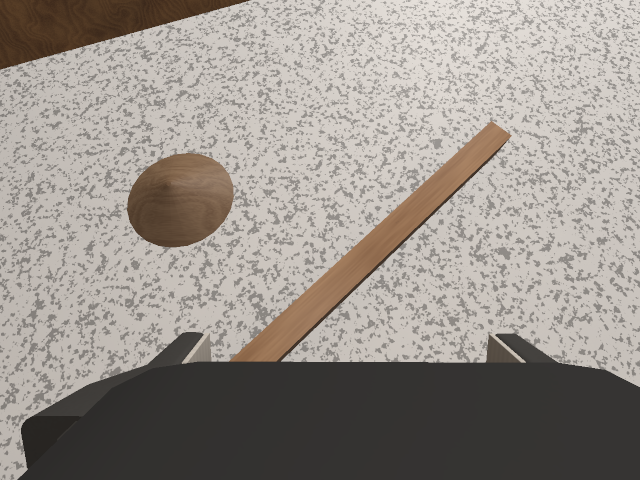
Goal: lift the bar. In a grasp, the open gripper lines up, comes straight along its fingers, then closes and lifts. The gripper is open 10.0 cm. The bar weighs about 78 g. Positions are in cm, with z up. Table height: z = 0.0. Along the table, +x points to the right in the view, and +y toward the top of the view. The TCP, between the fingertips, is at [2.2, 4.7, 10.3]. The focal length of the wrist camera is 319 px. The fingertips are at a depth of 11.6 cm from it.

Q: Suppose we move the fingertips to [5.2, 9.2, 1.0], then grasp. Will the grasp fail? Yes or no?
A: Yes

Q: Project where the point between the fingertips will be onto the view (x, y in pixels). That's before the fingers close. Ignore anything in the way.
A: [379, 284]

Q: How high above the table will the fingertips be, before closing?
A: 1.0 cm

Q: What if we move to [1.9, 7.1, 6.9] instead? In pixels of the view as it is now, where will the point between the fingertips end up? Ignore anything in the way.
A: [334, 302]

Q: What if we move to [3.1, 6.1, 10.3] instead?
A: [370, 313]
